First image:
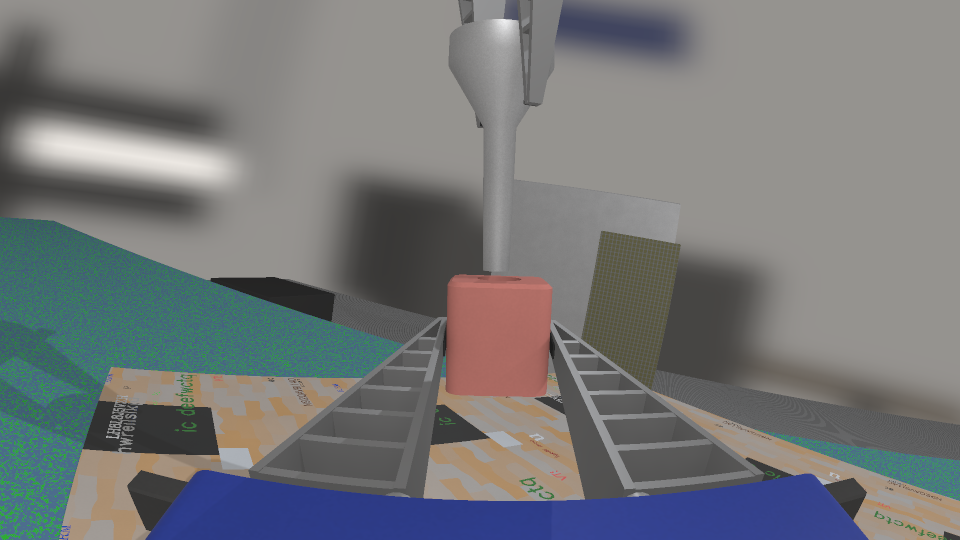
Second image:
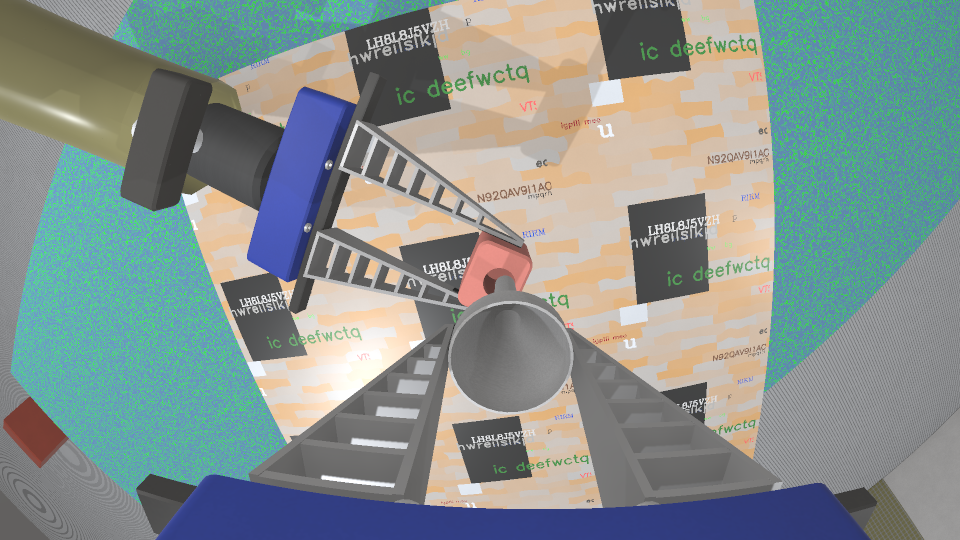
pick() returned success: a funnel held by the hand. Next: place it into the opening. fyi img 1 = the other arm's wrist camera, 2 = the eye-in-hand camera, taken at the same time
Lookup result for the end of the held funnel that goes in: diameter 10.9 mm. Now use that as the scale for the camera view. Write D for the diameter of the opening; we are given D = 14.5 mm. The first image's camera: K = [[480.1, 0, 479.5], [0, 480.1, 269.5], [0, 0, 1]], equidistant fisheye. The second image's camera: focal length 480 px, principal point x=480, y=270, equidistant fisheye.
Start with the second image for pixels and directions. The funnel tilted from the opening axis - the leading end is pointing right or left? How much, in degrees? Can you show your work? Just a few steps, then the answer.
Leading end at x=505, y=285
50 mm back along its center line: x=508, y=324
If it were straight, that would be at x=507, y=325
The difference has a component of 0.2 px right
At about 2.93 px/mm, that's 0.2 / 2.93 = 0.1 mm
Its rear end leans asin(0.1 / 50) = 0° that way
=> 0 degrees
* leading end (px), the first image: x=495, y=270
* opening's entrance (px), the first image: x=499, y=278
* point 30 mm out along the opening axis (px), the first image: x=502, y=186
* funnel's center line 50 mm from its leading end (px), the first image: x=500, y=120
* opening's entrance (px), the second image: x=499, y=283
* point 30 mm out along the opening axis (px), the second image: x=499, y=304
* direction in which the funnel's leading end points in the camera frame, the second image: [0.03, -0.24, 0.97]
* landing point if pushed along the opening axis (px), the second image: x=504, y=283
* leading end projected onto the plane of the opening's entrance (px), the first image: x=495, y=277
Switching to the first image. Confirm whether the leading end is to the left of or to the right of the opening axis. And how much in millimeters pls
left, 1.2 mm
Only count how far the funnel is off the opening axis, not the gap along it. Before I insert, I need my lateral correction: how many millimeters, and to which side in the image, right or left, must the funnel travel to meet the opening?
1.2 mm, right
